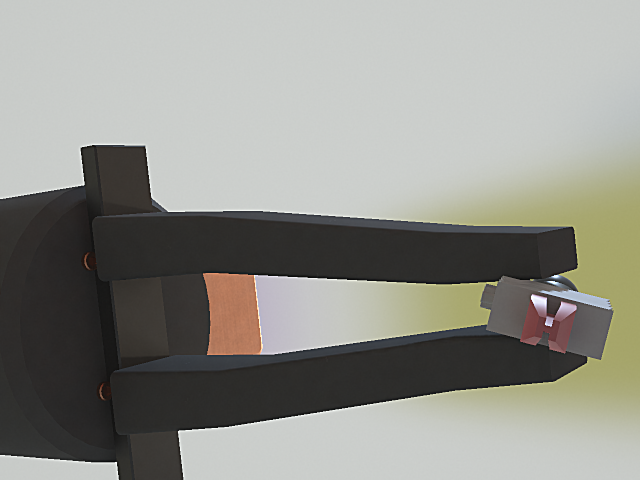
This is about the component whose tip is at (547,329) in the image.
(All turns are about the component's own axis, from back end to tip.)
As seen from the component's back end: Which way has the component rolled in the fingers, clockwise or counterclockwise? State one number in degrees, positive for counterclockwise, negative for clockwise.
19.5
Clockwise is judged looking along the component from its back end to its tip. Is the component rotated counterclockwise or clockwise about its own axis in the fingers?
Counterclockwise
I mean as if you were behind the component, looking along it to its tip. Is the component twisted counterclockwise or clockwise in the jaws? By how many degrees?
19.5 degrees counterclockwise
